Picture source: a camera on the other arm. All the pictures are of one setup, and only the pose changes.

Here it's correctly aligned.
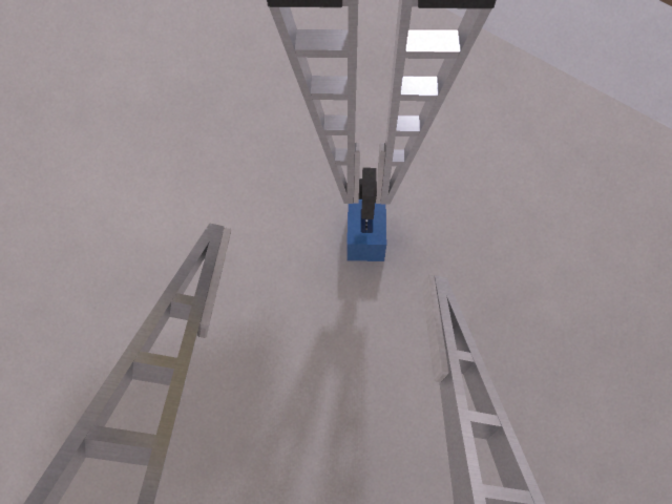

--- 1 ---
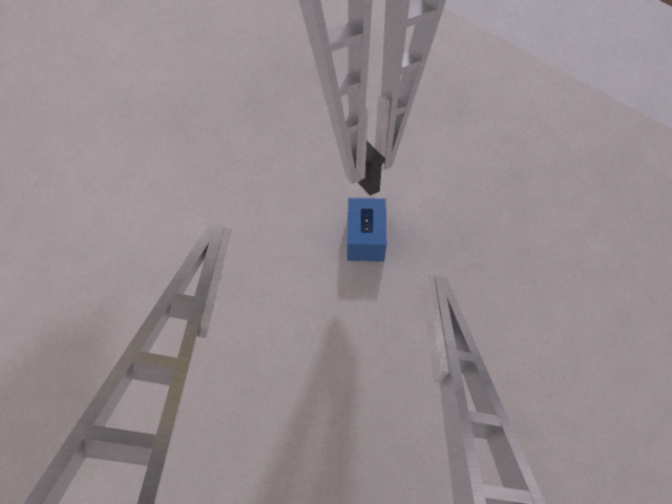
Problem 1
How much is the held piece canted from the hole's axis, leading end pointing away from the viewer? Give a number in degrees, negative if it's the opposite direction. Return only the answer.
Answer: -10.1
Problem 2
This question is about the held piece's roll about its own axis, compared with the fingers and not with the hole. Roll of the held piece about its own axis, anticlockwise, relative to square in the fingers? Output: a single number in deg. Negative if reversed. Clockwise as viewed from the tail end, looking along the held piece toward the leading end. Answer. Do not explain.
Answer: 0.0
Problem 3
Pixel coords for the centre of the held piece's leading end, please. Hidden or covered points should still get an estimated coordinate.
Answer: (366, 185)
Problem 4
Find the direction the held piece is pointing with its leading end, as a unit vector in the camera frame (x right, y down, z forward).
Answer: [0.01, 0.64, 0.77]

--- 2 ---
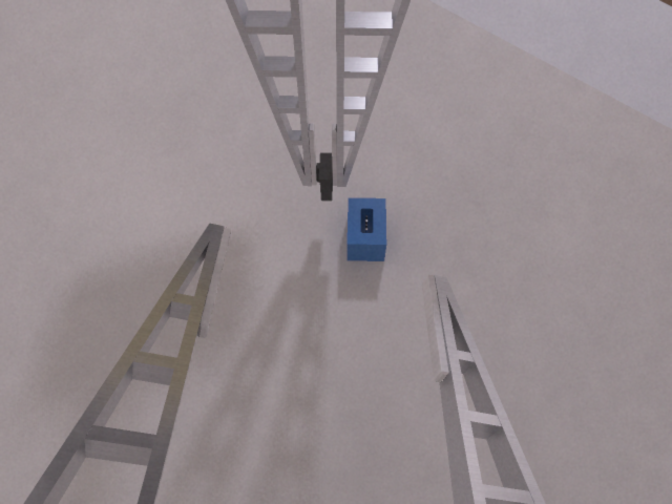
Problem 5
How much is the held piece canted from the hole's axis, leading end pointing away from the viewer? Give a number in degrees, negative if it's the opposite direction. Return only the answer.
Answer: +2.7
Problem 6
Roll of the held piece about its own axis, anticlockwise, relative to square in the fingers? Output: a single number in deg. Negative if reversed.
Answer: 0.0
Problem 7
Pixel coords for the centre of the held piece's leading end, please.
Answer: (327, 189)
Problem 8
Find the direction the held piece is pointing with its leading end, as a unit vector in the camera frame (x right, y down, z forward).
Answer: [0.01, 0.45, 0.89]

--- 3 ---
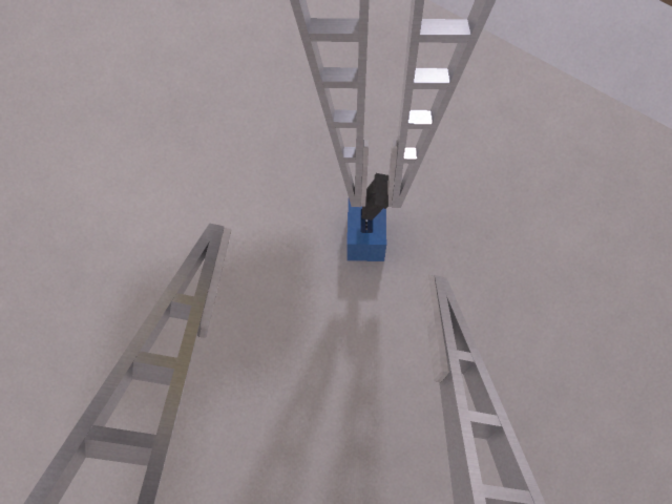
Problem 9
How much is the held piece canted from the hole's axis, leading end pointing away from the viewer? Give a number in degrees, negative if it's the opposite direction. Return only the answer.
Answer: +10.8
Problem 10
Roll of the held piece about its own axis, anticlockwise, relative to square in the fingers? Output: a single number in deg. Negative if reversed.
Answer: -1.7
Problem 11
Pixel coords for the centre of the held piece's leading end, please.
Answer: (367, 206)
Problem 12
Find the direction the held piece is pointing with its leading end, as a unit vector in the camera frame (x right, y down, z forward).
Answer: [-0.26, 0.29, 0.92]

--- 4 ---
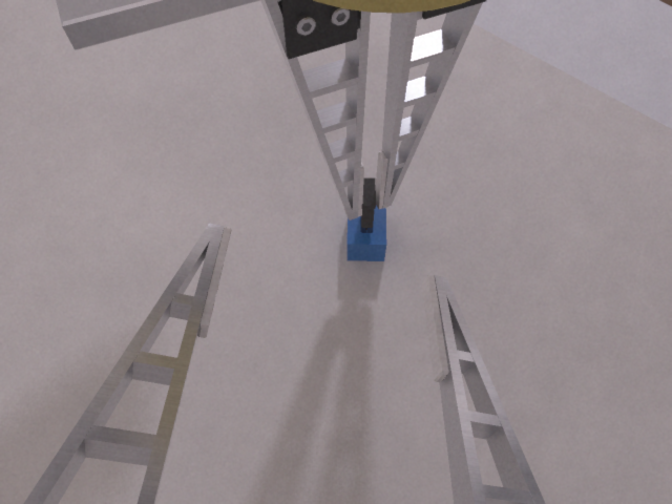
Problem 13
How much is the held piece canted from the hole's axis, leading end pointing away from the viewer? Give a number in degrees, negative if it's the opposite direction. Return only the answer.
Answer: -0.2
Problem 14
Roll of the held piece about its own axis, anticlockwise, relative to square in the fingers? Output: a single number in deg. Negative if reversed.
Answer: -24.4
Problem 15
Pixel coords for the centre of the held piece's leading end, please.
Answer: (367, 216)
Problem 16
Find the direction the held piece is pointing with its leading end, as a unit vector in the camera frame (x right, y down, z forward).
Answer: [0.01, 0.50, 0.87]

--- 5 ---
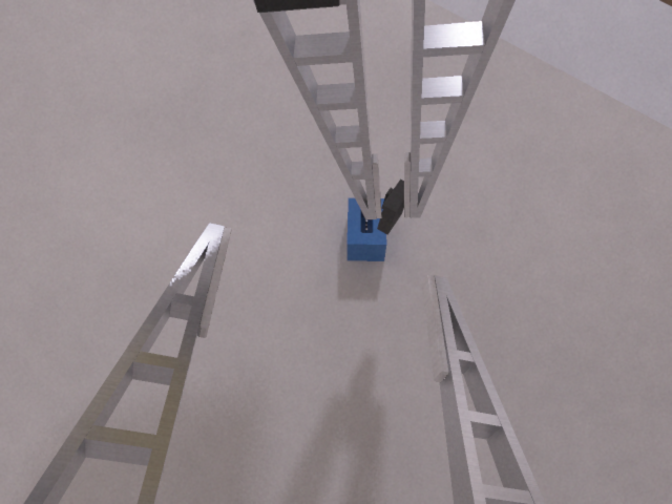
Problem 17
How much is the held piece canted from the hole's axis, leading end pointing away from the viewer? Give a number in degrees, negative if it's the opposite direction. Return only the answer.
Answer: +0.3
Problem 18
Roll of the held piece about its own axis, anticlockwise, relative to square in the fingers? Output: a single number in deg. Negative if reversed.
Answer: -29.9
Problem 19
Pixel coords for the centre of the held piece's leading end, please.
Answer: (389, 221)
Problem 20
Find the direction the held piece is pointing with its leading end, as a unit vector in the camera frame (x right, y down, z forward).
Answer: [-0.09, 0.48, 0.88]

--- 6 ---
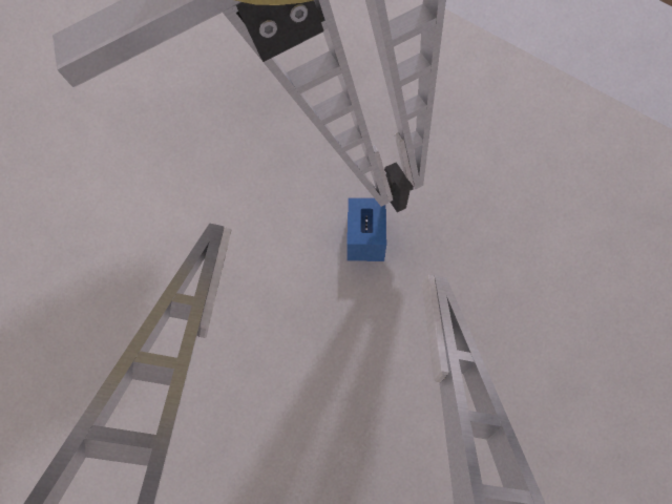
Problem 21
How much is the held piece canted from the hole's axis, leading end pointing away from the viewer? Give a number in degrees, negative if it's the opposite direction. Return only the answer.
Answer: +2.2
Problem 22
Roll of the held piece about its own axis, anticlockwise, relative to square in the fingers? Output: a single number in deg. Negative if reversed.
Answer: +3.9
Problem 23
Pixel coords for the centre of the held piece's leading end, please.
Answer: (394, 200)
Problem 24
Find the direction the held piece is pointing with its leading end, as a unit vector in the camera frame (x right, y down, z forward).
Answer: [0.00, 0.46, 0.89]
